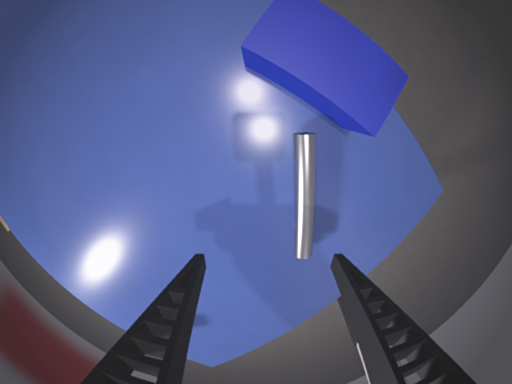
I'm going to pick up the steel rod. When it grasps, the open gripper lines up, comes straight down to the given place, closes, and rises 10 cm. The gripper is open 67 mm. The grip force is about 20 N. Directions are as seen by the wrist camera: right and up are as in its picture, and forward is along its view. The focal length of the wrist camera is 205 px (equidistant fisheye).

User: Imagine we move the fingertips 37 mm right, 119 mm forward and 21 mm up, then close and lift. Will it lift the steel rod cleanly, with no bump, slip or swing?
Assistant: Yes
